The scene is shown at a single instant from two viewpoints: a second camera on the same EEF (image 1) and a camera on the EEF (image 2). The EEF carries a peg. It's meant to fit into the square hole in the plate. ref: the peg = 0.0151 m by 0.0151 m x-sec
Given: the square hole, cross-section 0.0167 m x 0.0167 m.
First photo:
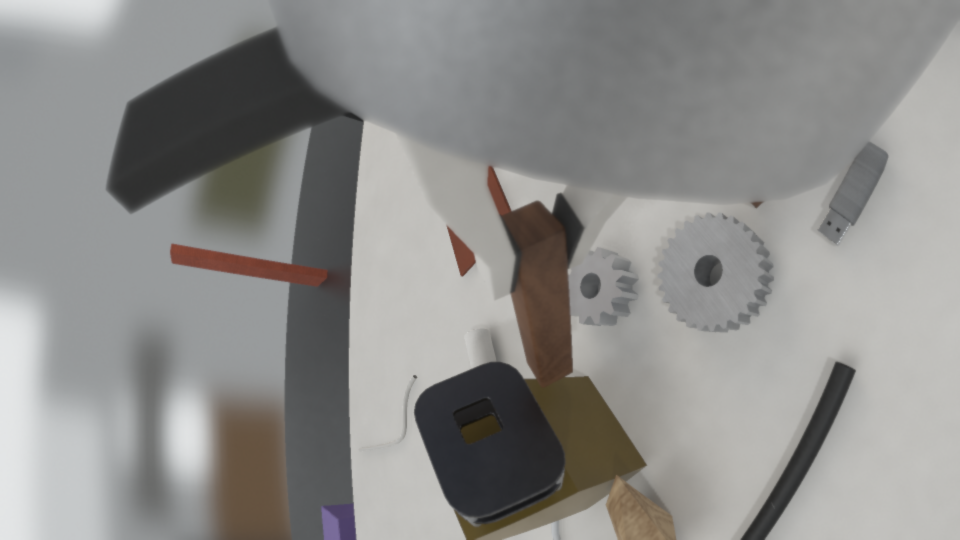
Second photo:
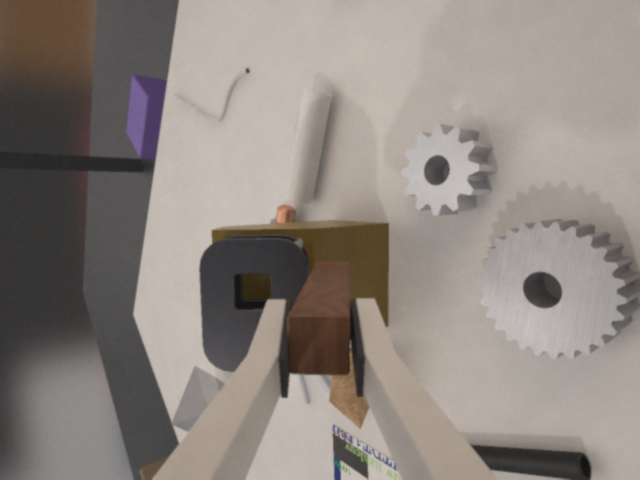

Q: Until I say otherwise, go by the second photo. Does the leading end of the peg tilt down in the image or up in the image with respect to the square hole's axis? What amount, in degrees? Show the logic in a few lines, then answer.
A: Leading end at (332, 277)
50 mm back along its center line: (326, 309)
If it were straight, that would be at (338, 309)
The difference has a component of 0.1 px down in the image
At about 3.09 px/mm, that's 0.1 / 3.09 = 0.0 mm
Its tail end leans asin(0.0 / 50) = 0° that way
So: 0°

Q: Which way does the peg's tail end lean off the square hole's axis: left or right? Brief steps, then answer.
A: Leading end at (332, 277)
50 mm back along its center line: (326, 309)
If it were straight, that would be at (338, 309)
The difference has a component of 12.0 px left
At about 3.17 px/mm, that's 12.0 / 3.17 = 3.8 mm
Its tail end leans asin(3.8 / 50) = 4° that way, so its leading end points right
So: Left

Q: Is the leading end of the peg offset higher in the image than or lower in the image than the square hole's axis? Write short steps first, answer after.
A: Leading end at (332, 277), square hole at (252, 291)
Gap along the axis ≈ 4.0 mm
Pushed straight in, it lands at (332, 276)
Its miss has a component of 15.7 px up in the image
Scale that way ≈ 2.17 px/mm
Offset = 15.7 / 2.17 = 7.2 mm
So: Higher

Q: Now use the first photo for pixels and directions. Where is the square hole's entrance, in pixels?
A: (477, 420)

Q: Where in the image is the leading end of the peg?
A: (549, 366)

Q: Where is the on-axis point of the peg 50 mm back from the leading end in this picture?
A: (539, 294)

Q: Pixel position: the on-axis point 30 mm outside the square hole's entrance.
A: (465, 386)

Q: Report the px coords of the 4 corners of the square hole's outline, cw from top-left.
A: (451, 411), (488, 395), (504, 428), (466, 445)

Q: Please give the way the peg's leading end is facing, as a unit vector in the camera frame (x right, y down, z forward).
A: [0.20, 0.65, 0.73]

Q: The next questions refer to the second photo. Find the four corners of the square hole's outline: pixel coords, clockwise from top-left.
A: (233, 273), (270, 273), (271, 309), (234, 310)

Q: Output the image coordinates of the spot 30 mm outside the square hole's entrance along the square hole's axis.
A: (239, 310)

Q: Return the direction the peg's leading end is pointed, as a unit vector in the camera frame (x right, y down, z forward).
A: [0.08, -0.11, 0.99]

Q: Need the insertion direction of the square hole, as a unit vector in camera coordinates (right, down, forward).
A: [0.00, -0.11, 0.99]

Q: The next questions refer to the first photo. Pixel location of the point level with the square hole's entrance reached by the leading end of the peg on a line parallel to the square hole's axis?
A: (549, 371)
